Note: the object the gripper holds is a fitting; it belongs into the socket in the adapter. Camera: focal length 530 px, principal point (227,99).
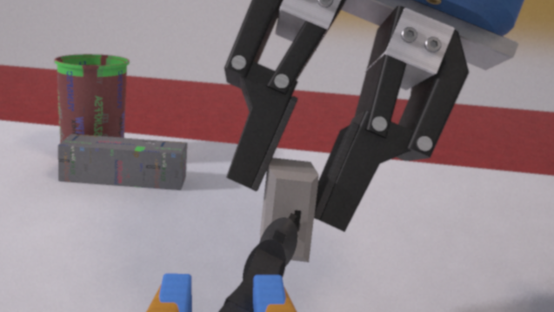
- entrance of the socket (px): (296,220)
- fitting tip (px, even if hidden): (291,220)
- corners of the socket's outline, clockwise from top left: (294,209), (301,210), (299,231), (292,231)
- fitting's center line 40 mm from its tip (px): (252,290)
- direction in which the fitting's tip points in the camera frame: [0.33, -0.20, 0.92]
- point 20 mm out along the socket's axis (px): (302,241)
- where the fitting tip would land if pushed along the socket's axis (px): (291,220)
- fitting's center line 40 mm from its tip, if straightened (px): (302,269)
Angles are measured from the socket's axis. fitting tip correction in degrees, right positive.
-18
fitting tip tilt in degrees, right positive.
18
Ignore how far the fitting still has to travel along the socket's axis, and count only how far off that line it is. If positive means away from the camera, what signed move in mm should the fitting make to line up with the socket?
+0.7 mm
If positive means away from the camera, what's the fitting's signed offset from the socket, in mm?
-0.7 mm
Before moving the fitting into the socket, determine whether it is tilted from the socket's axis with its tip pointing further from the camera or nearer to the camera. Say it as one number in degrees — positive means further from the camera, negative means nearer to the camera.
-5
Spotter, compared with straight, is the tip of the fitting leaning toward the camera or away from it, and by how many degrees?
Toward the camera, 5°
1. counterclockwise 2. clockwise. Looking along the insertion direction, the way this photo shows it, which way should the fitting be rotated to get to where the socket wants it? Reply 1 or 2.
1
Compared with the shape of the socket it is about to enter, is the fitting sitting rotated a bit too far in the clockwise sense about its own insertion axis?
Yes
